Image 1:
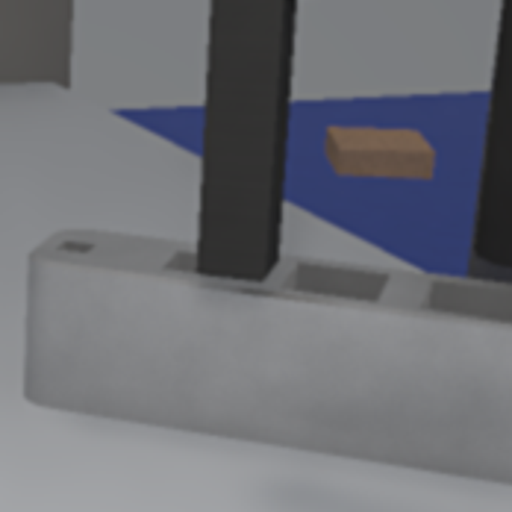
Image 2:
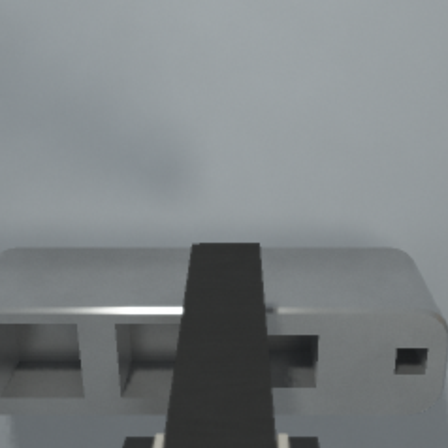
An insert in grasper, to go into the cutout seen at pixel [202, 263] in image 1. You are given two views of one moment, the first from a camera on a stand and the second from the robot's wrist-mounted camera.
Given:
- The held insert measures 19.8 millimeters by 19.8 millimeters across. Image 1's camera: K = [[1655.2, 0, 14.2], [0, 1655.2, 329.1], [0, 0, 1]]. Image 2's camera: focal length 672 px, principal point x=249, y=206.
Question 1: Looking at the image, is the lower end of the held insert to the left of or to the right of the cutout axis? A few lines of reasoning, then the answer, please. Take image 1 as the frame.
Tip at x=237, y=270, cutout at x=202, y=263
Gap along the axis ≈ 11.9 mm
Pushed straight in, it lands at x=234, y=309
Its miss has a component of 35.6 px to the right
Scale that way ≈ 3.34 px/mm
Offset = 35.6 / 3.34 = 10.7 mm
=> Right
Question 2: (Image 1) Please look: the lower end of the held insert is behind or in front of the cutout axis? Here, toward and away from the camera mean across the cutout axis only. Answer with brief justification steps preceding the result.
Image 1: tip at x=237, y=270, cutout at x=202, y=263
Image 2: tip at x=226, y=271, cutout at x=286, y=361
Let g be the gap along the axis, d the offset away from image 1's camera, and s the offset to the right in image 1
s ≈ 10.7 mm
In image 1 it looks -1.1 mm out along the axis: 0.96 g + 0.29 d = -1.1
In image 2 it looks -27.5 mm out along the axis: 0.56 g + 0.82 d + 0.09 s = -27.5
Solving: g = 11.8 mm, d = -42.7 mm
=> In front
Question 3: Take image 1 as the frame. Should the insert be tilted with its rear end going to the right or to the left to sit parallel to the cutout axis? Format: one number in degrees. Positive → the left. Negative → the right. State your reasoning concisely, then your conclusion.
Tip at x=237, y=270
50 mm back along its center line: x=248, y=97
If it were straight, that would be at x=251, y=98
The difference has a component of 3.3 px to the left
At about 3.64 px/mm, that's 3.3 / 3.64 = 0.9 mm
Its rear end leans asin(0.9 / 50) = 1° that way, so its tip points to the right
=> -1
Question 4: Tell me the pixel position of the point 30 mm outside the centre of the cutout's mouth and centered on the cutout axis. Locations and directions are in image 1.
x=209, y=170
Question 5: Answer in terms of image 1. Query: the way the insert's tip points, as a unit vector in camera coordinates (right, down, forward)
[-0.01, 0.94, 0.33]
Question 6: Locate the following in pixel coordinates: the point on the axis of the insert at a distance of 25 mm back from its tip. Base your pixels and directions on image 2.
x=225, y=314
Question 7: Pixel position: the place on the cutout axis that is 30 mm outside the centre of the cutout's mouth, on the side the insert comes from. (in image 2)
x=291, y=420
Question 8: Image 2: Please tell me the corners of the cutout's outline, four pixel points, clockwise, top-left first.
x=255, y=334, x=318, y=334, x=316, y=387, x=255, y=387
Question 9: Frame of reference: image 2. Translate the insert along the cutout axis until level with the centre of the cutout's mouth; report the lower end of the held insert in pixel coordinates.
x=227, y=254
